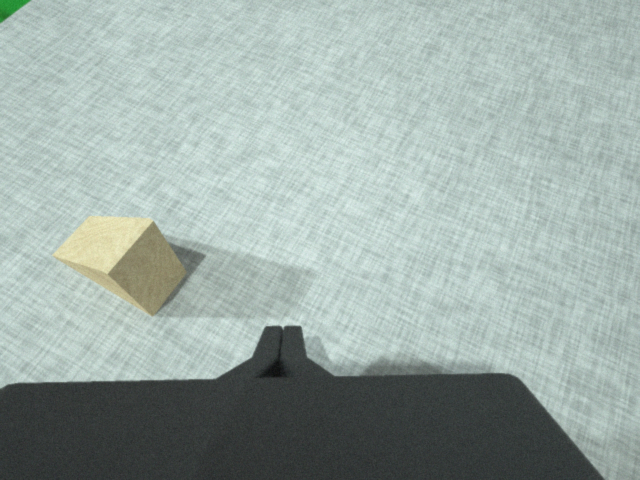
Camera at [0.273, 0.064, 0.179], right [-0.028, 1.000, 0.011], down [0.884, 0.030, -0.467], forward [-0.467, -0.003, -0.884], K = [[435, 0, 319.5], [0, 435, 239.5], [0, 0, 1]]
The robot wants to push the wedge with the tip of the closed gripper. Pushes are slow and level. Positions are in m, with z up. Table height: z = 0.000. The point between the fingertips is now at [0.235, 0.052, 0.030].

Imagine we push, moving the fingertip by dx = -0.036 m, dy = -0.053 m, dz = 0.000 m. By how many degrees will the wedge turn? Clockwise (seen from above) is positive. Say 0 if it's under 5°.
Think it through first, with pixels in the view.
The push goes from [283, 344] to [152, 246].
In the view, it goes mostly left.
The center of mass is at [121, 258]. Projected to the push's height, it's at [106, 242].
The push's line passes above the center of mass.
Pushing left, above the center of mass, turns it counterclockwise.
Answer: -12

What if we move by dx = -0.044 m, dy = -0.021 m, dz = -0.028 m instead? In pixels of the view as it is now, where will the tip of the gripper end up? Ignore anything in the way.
[247, 262]
